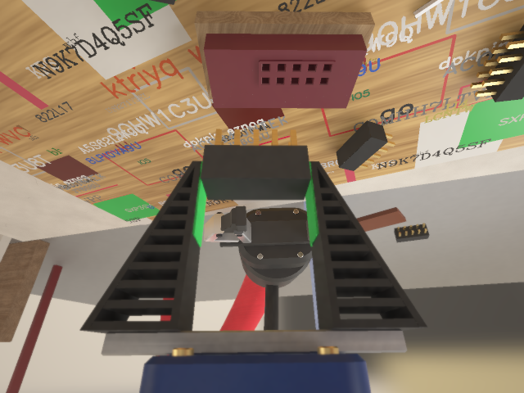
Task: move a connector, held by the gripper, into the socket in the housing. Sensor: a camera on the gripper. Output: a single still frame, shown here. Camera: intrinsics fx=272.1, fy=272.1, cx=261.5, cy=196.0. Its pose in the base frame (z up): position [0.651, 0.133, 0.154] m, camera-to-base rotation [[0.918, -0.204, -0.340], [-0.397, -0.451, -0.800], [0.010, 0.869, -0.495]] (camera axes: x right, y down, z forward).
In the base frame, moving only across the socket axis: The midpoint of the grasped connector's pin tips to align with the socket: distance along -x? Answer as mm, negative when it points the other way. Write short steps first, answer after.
Move right ≈ 20.8 mm, along [0.95, -0.31, 0.00]
Move to the far side ≈ 3.0 mm, along [-0.31, -0.95, 0.00]
x: 20.8 × 0.95 + 3.0 × -0.31 = 18.8 mm
Answer: -18.8
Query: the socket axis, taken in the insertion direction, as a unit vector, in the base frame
[0.00, 0.00, -1.00]
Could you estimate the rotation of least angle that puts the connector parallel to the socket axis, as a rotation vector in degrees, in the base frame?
[0, 0, 0]
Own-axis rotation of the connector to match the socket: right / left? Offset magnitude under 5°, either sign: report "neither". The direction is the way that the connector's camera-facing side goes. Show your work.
Across its leading end, its midline runs from [217, 137] to [294, 137]
Matched to the socket, that would run from [217, 137] to [294, 137]
So it's rolled about 0°
Answer: neither
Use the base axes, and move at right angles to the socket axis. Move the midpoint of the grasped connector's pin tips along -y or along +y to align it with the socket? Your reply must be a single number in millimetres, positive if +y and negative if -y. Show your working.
Move right ≈ 20.8 mm, along [0.95, -0.31, 0.00]
Move to the far side ≈ 3.0 mm, along [-0.31, -0.95, 0.00]
y: 20.8 × -0.31 + 3.0 × -0.95 = -9.3 mm
Answer: -9.3
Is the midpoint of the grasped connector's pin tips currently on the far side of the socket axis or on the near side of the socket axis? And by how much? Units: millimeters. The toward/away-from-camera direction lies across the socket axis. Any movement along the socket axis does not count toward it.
3.0 mm to the near side
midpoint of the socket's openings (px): [295, 74]
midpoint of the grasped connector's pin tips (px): [256, 137]
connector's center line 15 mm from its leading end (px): [256, 164]
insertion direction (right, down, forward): [-0.01, -0.87, 0.49]
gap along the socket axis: 44.6 mm
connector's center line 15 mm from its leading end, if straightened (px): [256, 164]
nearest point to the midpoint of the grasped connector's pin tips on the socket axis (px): [302, 138]
